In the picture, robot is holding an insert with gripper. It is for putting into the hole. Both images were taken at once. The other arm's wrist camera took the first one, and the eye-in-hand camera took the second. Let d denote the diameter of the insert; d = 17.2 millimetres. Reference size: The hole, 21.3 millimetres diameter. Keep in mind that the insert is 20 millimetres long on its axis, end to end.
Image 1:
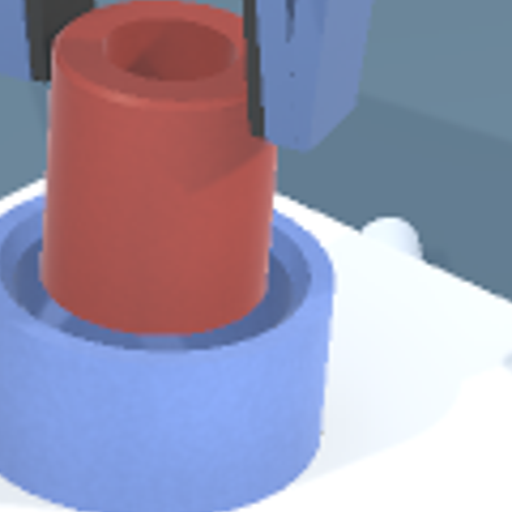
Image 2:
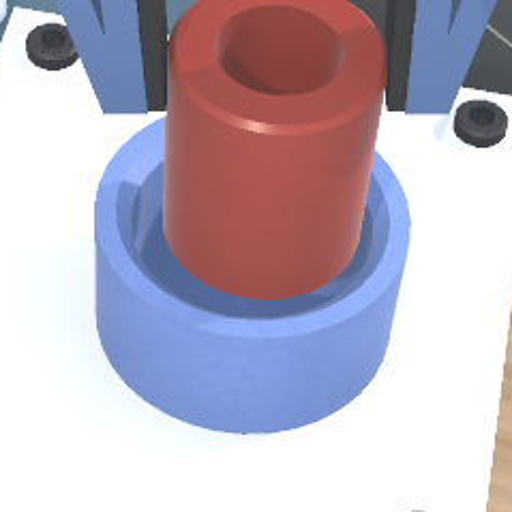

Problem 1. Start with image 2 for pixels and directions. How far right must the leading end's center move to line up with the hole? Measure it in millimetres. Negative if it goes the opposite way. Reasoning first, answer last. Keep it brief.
Leading end at (261, 223), hole at (253, 213)
Gap along the axis ≈ 0.2 mm
Pushed straight in, it lands at (261, 224)
Its miss has a component of 9.0 px right
Scale that way ≈ 11.51 px/mm
Offset = 9.0 / 11.51 = 0.8 mm
Answer: -0.8

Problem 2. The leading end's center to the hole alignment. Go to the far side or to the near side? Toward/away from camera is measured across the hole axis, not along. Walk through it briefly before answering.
Image 2: leading end at (261, 223), hole at (253, 213)
Image 1: leading end at (154, 276), hole at (154, 268)
Let g be the gap along the axis, d the offset away from image 2's camera, and s the offset to the right in image 2
s ≈ 0.8 mm
In image 2 it looks -0.8 mm out along the axis: 0.68 g + 0.73 d = -0.8
In image 1 it looks 0.0 mm across the axis (right is positive): 0.54 d + 0.84 s = 0.0
Solving: g = 0.2 mm, d = -1.2 mm
Answer: far side

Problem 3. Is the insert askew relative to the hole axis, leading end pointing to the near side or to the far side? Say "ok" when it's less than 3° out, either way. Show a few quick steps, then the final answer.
If it were straight, the insert would be seen about 43° from end-on
It's seen about 43° from end-on
Its back end leans 43 - 43 = 0°
Answer: ok
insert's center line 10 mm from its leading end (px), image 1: (161, 161)
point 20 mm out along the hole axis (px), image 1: (170, 36)
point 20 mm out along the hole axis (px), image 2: (270, 34)
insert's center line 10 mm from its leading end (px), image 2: (270, 139)
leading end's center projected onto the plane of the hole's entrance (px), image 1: (154, 278)
